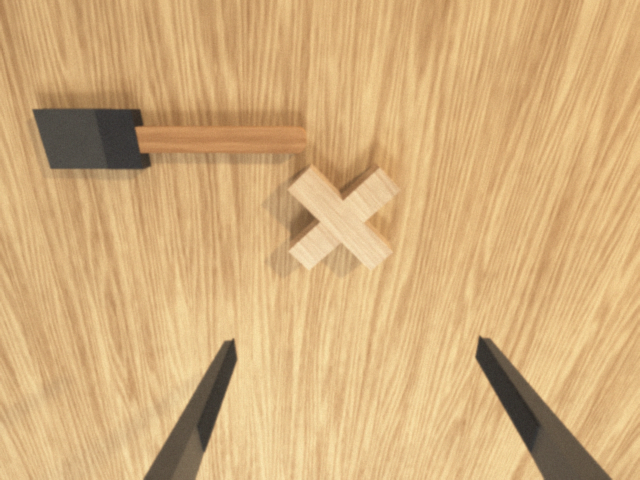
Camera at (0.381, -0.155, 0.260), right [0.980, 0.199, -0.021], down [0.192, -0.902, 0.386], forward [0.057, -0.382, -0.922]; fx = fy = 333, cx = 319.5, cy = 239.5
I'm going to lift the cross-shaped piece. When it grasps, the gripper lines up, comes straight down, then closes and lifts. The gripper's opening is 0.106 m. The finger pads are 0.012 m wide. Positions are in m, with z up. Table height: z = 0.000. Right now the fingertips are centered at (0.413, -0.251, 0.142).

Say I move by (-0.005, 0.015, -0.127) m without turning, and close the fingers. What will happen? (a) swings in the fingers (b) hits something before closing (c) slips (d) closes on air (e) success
e
